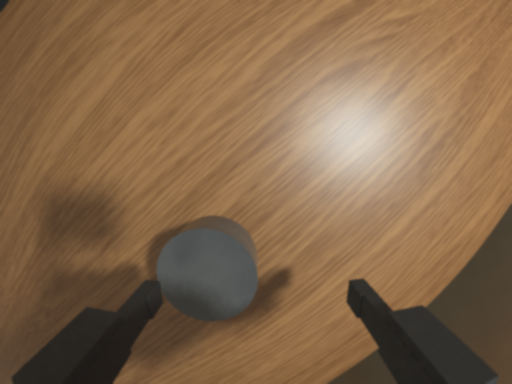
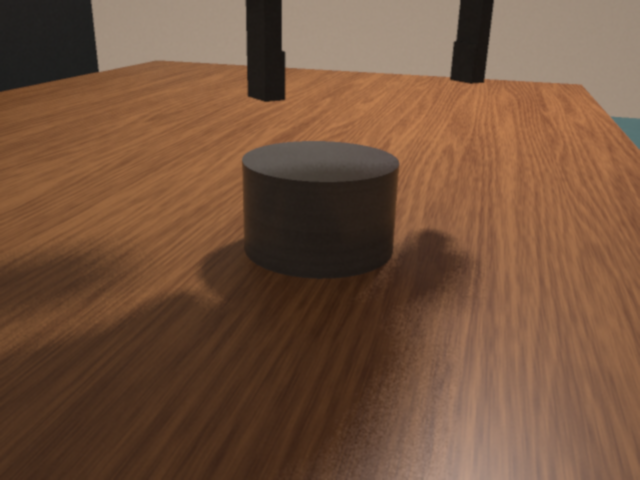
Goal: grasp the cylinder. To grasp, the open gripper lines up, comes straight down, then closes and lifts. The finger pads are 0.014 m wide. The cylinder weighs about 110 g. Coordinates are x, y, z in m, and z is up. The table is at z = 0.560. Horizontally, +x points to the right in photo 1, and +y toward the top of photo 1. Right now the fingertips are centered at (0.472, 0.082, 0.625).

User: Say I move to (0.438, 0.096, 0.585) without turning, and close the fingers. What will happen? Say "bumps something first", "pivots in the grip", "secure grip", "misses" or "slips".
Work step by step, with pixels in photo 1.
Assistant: Open fingertips: (133, 243) and (277, 246)
Their height above the table: 0.025 m
Way in: clear.
The fingers overlap it by 0.014 m from their tips.
Width at the pads: 0.059 m
Once gripped, the pads press on it about 20° from head-on.
Weight: about 110 g
Center of mass: (210, 266), 0.017 m horizontally from the middle of where it's gripped
The pads can hold that.
Answer: secure grip
